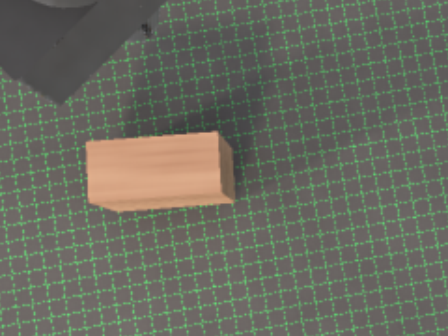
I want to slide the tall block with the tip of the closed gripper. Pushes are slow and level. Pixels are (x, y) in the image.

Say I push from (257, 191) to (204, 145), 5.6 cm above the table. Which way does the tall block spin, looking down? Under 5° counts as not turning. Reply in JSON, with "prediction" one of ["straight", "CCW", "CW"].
{"prediction": "CCW"}
